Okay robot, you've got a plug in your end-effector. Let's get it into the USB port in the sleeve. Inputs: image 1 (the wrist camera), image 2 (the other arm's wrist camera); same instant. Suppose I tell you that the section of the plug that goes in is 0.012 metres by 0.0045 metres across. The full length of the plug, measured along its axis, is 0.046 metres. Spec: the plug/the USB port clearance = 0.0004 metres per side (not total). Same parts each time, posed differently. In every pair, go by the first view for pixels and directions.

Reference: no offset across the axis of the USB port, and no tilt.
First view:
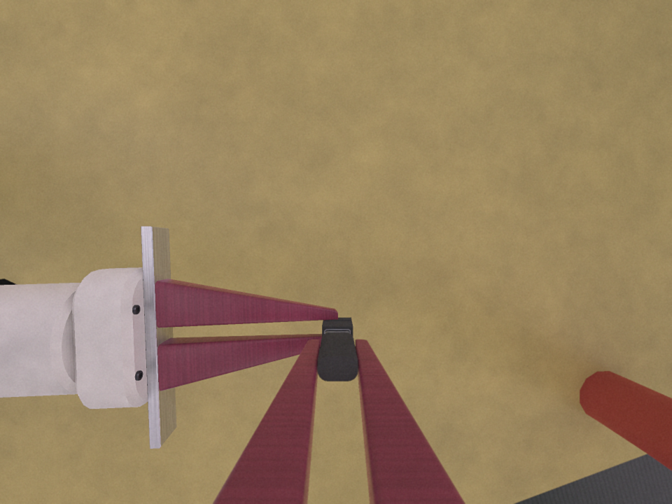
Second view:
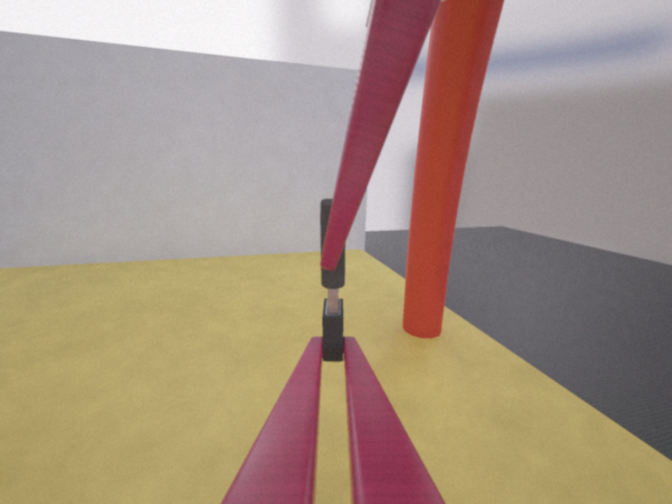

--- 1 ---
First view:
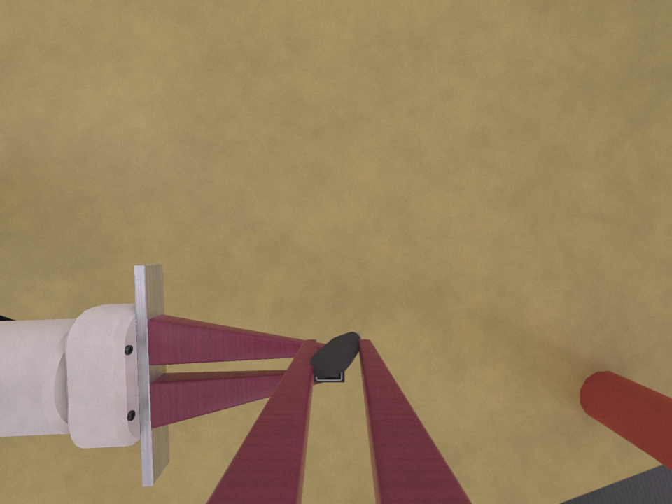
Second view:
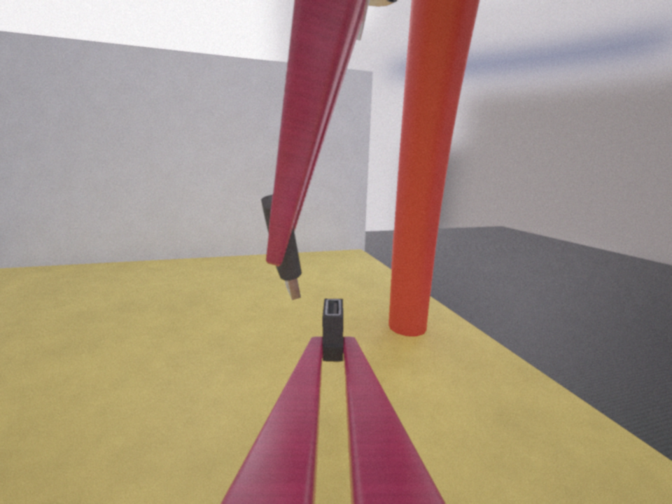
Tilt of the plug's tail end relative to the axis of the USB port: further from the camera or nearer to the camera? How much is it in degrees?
Nearer, 6°
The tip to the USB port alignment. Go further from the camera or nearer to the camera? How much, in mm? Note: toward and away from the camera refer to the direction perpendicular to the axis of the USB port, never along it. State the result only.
Further, 19 mm
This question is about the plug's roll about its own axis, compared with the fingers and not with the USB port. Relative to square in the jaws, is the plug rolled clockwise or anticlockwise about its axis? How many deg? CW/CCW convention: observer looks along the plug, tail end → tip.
Anticlockwise, 21°
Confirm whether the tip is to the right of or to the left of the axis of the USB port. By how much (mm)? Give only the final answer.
Right, 11 mm
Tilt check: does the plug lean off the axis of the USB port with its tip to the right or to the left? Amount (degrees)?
Right, 12°
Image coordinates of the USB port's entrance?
(329, 374)
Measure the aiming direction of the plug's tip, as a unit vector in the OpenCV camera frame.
[0.23, 0.08, 0.97]
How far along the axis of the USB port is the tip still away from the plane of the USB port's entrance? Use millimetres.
1 mm

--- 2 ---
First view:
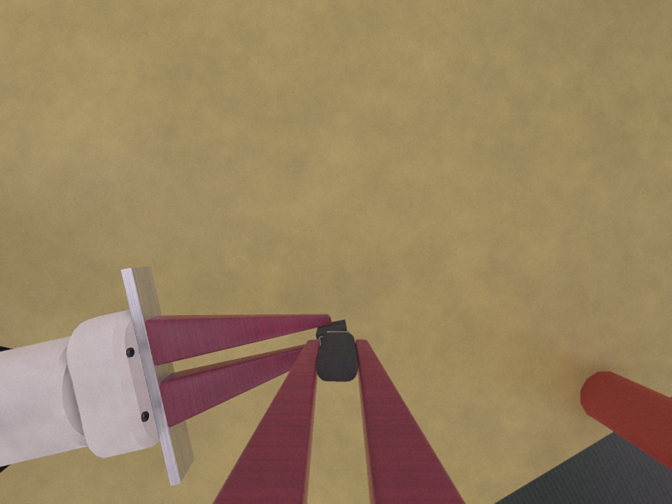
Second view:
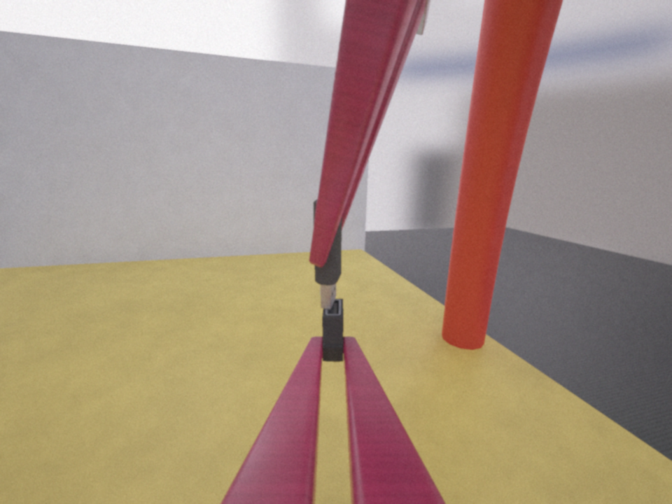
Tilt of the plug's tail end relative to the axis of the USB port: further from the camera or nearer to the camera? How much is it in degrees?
0°
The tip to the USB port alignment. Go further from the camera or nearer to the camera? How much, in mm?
Further, 3 mm
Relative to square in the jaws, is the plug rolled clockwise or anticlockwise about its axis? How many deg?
0°
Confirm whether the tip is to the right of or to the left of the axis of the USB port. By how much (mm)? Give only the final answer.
Right, 3 mm
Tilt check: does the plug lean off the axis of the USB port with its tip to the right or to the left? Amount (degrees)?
Right, 1°
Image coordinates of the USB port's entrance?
(332, 340)
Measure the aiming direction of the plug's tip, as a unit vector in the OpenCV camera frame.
[0.03, -0.02, 1.00]
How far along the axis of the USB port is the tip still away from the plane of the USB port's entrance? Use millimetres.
0 mm
